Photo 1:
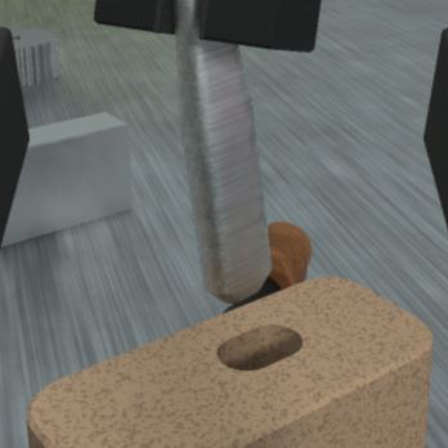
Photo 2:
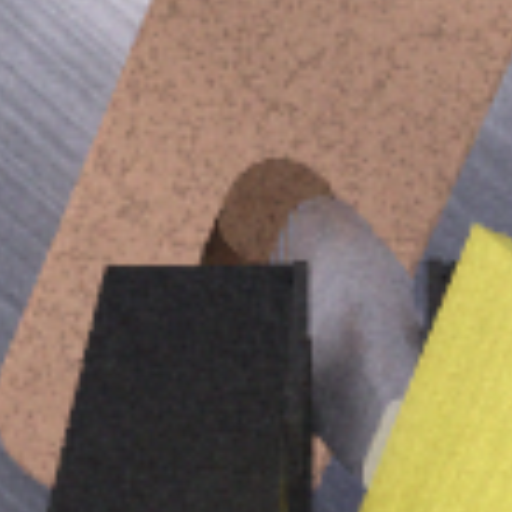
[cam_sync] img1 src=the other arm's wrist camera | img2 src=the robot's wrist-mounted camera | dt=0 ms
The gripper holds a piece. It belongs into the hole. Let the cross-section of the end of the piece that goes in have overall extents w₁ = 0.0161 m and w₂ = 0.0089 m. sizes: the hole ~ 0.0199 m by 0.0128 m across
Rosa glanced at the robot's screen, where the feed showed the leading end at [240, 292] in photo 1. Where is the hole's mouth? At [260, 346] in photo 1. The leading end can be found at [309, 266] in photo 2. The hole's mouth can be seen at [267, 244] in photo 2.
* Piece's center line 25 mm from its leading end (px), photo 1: [225, 185]
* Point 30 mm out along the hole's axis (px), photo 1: [260, 219]
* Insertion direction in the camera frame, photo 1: [0.01, 0.95, 0.32]
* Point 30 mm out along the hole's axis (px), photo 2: [256, 308]
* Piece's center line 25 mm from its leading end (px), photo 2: [329, 304]
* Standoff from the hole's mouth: 12 mm
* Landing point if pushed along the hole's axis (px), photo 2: [310, 242]
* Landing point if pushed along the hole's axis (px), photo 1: [240, 341]
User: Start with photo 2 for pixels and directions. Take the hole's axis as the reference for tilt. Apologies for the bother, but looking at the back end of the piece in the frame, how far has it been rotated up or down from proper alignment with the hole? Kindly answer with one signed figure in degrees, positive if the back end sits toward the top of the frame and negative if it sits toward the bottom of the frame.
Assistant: +4°
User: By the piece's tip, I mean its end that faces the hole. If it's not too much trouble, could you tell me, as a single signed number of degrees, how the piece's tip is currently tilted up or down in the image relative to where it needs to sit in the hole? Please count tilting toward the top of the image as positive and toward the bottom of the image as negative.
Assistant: -4°
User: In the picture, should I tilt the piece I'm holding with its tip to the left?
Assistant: No
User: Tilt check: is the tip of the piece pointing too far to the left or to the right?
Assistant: left
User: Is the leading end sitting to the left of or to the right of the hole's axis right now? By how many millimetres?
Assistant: Right, 5 mm
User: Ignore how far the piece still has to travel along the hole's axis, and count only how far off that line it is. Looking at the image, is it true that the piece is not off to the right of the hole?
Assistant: No
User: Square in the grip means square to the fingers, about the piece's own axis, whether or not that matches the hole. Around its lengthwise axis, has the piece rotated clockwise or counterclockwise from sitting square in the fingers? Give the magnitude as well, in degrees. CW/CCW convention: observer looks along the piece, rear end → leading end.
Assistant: Clockwise, 22°
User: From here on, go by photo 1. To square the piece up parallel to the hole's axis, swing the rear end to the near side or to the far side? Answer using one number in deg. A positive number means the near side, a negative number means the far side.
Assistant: -1
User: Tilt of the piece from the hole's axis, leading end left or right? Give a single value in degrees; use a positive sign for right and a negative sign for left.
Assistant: 7
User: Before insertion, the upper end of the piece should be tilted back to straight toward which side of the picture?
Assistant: Right
